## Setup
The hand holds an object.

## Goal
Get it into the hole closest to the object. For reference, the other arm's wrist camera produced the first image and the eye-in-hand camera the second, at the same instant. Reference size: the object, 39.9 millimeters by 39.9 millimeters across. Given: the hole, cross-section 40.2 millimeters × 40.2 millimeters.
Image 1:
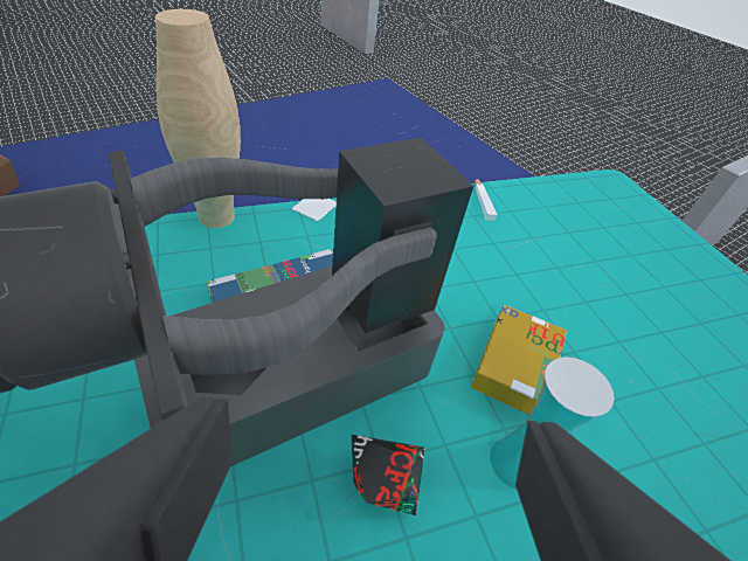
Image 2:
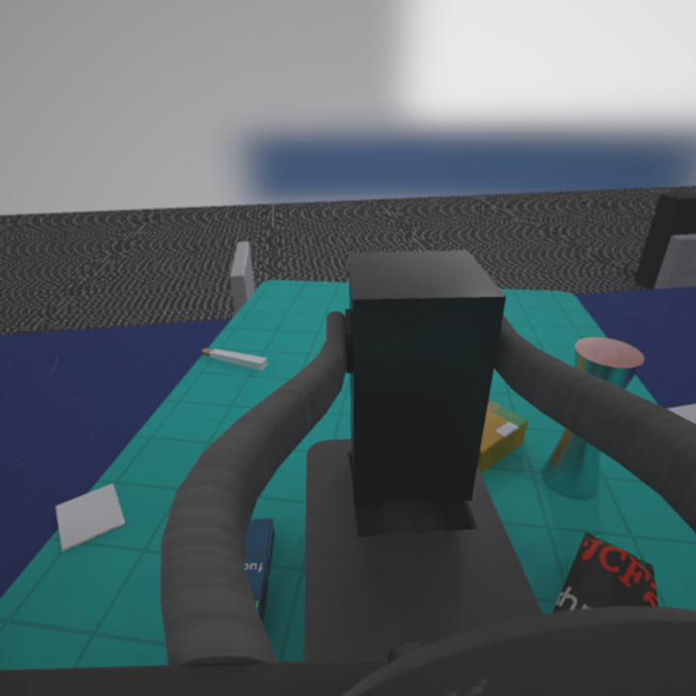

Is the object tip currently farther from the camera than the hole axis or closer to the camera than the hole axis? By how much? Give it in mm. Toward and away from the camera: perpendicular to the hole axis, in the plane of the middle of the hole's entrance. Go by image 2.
farther, 4 mm
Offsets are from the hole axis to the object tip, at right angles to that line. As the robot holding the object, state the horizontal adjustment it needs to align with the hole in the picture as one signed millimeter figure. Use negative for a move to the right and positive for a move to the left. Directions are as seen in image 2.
-1 mm
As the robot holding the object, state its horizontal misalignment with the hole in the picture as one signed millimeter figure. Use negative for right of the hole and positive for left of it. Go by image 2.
+1 mm
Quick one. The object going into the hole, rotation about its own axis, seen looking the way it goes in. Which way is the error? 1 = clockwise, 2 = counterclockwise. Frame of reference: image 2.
1
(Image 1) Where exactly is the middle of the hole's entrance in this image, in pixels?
[374, 308]
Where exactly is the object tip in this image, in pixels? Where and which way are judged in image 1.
[382, 293]
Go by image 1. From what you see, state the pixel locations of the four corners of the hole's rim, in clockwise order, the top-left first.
[323, 294], [387, 273], [426, 323], [359, 349]
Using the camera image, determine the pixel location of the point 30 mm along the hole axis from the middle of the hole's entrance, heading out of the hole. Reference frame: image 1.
[380, 267]
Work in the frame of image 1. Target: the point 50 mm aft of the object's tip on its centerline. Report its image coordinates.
[395, 216]
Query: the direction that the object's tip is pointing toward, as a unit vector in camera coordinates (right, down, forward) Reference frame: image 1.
[-0.09, 0.70, 0.71]
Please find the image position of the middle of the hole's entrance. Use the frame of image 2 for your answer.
[405, 486]
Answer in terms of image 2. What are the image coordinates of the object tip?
[404, 460]
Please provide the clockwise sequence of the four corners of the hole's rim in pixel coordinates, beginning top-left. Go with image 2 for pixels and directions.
[349, 453], [444, 447], [474, 527], [358, 534]
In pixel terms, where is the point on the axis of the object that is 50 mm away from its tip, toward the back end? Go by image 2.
[412, 344]
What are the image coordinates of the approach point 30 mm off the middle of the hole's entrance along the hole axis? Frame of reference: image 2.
[410, 424]
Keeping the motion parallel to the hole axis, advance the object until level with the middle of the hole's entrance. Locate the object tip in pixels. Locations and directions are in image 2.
[403, 479]
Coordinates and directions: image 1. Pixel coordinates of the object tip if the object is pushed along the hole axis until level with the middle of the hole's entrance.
[379, 305]
